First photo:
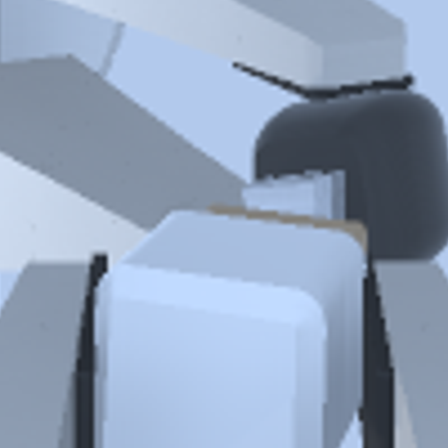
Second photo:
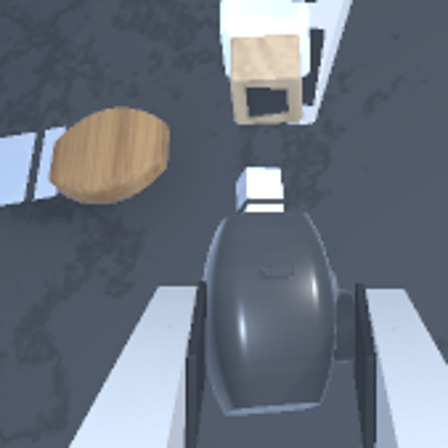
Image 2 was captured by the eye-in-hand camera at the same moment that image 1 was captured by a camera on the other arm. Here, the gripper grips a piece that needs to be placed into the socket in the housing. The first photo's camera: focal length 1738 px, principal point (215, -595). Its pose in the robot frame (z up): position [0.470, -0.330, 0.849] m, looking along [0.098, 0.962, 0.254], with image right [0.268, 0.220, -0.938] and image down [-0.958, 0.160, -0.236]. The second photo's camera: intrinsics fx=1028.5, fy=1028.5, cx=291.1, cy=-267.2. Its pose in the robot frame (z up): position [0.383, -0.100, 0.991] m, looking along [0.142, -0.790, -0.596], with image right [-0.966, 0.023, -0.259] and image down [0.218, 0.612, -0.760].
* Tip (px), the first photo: (281, 215)
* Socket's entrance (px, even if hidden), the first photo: (284, 280)
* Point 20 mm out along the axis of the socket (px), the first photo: (336, 212)
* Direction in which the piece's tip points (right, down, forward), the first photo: [-0.47, -0.21, -0.86]
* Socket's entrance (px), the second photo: (267, 101)
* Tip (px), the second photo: (258, 173)
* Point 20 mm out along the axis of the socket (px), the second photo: (270, 243)
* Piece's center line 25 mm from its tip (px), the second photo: (271, 393)
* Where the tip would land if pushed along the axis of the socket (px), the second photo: (257, 90)
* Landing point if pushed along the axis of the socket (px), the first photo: (244, 257)

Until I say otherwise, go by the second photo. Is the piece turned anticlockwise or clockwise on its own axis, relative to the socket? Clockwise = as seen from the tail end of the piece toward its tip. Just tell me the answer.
Clockwise

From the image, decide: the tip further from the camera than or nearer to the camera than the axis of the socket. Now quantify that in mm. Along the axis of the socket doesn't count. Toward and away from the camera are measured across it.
Nearer, 3 mm

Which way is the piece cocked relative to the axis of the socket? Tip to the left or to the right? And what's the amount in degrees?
Left, 3°

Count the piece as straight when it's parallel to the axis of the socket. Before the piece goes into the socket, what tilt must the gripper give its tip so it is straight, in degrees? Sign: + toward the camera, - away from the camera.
-13°

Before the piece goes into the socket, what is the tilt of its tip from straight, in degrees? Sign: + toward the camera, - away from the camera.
+13°

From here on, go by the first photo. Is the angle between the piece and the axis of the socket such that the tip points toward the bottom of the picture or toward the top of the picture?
Up

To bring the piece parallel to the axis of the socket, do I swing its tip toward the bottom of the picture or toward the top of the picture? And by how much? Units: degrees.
Down, 3°

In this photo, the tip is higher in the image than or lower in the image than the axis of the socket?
Higher
